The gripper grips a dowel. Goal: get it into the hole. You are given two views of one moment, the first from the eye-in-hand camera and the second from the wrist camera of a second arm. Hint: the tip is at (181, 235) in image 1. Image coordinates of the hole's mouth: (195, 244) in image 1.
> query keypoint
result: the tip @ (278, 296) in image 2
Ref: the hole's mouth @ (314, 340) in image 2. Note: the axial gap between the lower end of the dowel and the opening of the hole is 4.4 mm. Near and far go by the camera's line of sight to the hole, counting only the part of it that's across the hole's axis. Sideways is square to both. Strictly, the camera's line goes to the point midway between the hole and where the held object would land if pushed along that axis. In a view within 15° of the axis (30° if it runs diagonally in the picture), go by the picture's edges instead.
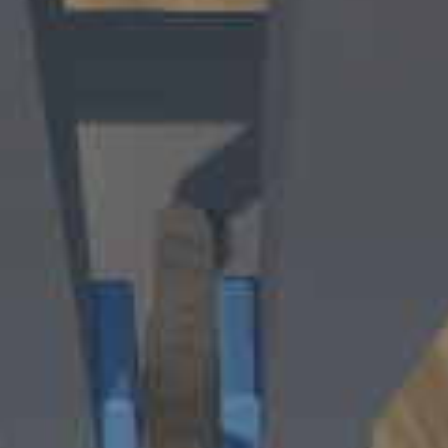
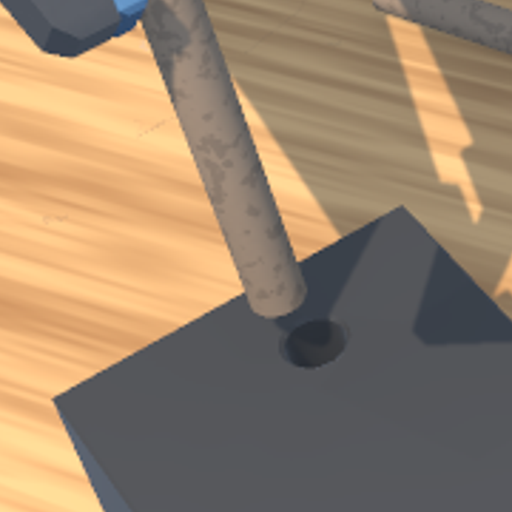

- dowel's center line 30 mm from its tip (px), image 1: (180, 393)
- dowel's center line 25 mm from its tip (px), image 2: (192, 65)
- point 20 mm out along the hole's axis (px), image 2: (261, 172)
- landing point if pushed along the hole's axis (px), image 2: (289, 330)
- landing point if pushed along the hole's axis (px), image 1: (181, 212)
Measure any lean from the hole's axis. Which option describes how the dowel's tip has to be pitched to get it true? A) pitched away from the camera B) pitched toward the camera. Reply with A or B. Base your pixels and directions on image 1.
B
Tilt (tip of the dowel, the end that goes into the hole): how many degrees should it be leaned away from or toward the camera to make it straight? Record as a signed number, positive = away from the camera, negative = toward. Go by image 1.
-3.9°
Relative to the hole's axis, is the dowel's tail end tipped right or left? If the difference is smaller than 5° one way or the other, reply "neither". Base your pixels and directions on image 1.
neither
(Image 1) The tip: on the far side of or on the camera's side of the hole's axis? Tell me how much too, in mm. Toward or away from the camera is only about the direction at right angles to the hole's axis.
camera's side, 2.4 mm
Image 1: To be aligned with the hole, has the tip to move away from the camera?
yes
